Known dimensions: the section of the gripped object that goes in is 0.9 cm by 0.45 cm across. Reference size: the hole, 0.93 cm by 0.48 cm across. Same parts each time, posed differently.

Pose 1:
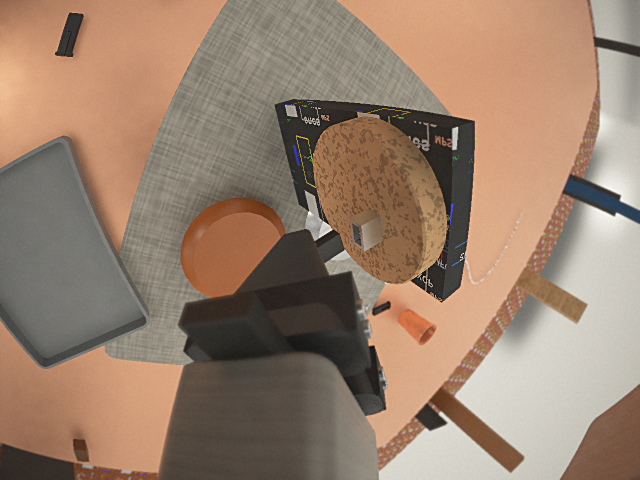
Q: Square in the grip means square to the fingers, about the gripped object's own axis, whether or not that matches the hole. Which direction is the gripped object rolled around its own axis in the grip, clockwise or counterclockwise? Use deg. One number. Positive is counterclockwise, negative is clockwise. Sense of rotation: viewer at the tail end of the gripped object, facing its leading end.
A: 0.0
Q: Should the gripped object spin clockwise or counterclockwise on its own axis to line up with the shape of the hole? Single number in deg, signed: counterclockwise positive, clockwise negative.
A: 0.0
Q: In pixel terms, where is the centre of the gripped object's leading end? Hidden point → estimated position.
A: (339, 239)
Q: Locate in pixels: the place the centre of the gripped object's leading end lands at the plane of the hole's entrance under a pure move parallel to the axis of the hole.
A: (352, 232)

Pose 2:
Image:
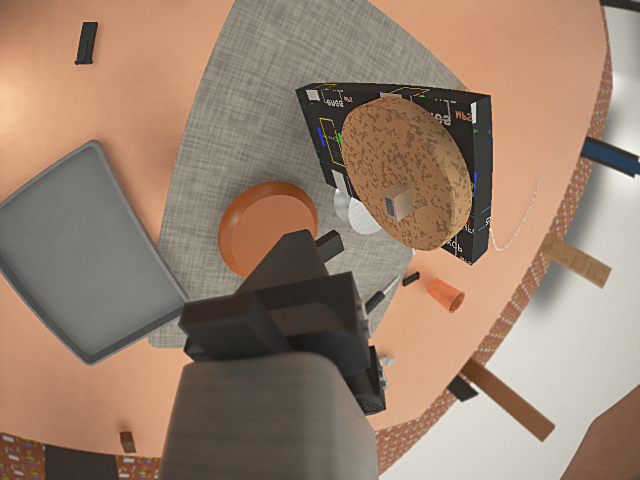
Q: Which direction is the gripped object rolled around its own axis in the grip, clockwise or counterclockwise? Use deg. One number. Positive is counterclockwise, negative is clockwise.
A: 0.0
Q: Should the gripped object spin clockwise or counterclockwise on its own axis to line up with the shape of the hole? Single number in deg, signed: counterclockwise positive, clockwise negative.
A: 0.0
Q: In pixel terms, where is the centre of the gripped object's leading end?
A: (339, 239)
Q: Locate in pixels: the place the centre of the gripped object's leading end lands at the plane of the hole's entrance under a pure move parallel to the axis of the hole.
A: (389, 206)

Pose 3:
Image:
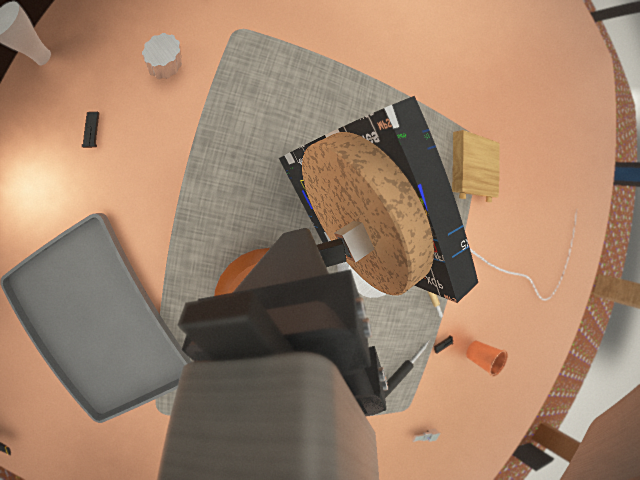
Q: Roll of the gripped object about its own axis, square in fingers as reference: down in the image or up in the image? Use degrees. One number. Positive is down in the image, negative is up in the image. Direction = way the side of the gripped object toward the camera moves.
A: -1.1
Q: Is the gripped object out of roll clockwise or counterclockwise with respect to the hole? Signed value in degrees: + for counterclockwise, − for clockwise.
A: -20.5
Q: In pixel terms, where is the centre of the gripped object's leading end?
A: (344, 249)
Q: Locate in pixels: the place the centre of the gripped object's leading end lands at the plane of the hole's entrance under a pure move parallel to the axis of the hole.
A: (346, 248)

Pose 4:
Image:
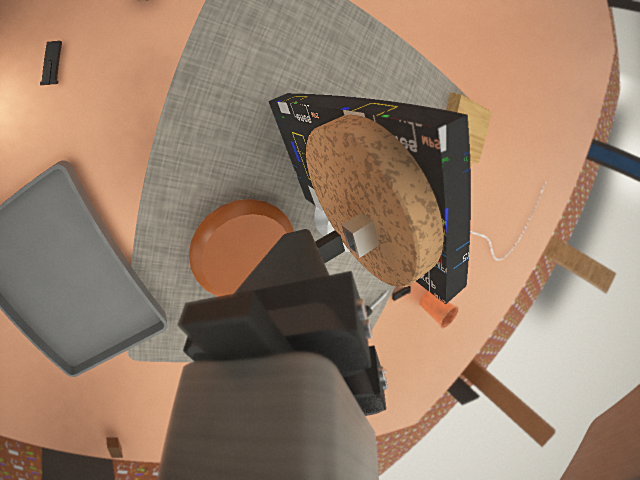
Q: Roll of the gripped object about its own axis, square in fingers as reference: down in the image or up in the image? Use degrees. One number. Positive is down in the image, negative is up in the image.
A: +2.2
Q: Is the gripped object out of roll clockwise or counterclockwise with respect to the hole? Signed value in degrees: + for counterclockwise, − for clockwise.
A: -2.2
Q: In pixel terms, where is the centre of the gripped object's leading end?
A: (340, 240)
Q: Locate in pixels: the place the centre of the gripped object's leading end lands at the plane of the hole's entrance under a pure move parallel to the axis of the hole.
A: (344, 237)

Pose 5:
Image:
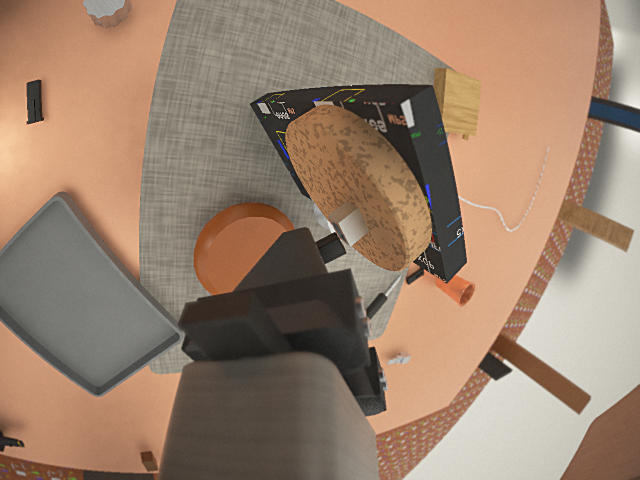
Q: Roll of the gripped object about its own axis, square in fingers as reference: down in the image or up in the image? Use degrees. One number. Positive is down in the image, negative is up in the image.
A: +3.3
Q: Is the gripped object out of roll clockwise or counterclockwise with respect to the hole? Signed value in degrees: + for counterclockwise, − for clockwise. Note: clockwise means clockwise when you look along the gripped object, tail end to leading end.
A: -2.5
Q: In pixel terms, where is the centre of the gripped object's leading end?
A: (341, 242)
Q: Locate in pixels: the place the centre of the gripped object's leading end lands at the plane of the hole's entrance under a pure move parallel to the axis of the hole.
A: (345, 239)
